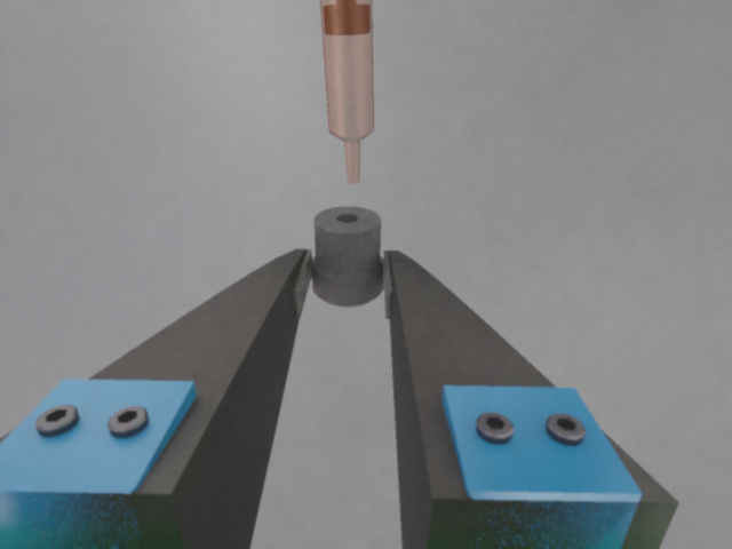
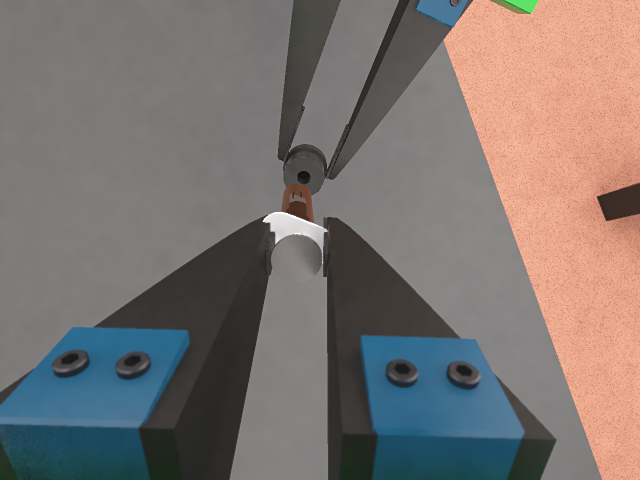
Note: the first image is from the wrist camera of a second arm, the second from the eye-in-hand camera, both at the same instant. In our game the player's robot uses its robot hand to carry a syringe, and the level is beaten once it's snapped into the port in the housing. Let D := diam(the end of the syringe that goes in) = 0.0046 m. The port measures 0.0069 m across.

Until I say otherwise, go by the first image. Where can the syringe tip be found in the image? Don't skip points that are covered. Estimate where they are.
(353, 181)

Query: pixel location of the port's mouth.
(347, 218)

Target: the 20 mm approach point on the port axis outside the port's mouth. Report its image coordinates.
(347, 152)

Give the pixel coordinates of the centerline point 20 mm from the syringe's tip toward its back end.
(350, 112)

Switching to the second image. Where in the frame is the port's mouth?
(303, 177)

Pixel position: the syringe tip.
(297, 187)

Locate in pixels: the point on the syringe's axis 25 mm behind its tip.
(297, 203)

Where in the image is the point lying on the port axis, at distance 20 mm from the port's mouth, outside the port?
(301, 190)

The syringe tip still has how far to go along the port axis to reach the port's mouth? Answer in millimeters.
10.5 mm

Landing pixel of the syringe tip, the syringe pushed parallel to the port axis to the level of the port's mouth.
(298, 181)

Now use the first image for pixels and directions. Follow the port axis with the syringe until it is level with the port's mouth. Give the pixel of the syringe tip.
(353, 214)

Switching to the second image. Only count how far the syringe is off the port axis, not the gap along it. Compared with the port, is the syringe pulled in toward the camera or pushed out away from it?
Pushed out

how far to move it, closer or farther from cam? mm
closer, 2.5 mm

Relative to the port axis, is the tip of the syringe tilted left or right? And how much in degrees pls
3° left

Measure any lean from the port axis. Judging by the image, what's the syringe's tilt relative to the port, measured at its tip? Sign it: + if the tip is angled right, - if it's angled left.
-3°

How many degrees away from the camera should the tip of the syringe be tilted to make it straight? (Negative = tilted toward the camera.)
-3°

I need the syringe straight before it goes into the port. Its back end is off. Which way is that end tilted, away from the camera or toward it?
Toward the camera.
